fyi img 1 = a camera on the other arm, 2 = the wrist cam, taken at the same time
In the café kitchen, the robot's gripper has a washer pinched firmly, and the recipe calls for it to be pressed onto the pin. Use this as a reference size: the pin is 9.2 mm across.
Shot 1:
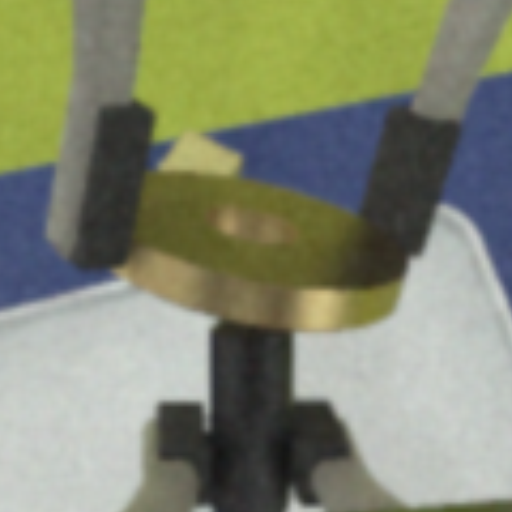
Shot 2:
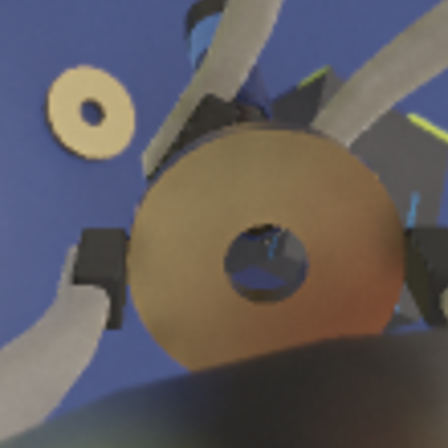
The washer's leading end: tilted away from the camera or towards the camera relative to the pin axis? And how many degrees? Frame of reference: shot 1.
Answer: away, 11 deg

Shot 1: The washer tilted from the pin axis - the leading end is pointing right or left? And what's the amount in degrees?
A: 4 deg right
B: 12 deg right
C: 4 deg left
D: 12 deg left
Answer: D

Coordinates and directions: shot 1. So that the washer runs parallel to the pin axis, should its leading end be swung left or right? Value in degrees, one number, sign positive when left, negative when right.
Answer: -12

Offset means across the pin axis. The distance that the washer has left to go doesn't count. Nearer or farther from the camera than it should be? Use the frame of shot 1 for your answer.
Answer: farther

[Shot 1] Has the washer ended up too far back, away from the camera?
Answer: Yes

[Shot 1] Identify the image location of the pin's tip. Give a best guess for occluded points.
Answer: (251, 311)

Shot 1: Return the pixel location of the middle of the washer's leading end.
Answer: (242, 264)

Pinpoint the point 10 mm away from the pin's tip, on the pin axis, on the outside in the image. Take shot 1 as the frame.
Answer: (253, 217)

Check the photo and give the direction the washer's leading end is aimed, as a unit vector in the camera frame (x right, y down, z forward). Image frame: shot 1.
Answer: [-0.18, 0.88, 0.44]

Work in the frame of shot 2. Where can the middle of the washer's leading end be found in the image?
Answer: (263, 251)

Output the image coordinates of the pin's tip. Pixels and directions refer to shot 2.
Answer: (257, 219)

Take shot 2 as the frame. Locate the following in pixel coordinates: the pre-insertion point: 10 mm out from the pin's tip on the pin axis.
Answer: (267, 267)

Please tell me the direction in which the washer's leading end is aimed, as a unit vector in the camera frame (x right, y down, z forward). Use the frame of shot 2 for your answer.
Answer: [0.01, -0.31, 0.95]

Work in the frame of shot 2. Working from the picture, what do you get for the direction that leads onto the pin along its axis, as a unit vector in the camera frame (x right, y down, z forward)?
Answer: [-0.05, -0.56, 0.83]

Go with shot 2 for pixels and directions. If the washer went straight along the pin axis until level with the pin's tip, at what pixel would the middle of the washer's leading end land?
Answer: (258, 229)

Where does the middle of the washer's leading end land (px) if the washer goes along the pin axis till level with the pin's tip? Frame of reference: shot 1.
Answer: (241, 309)
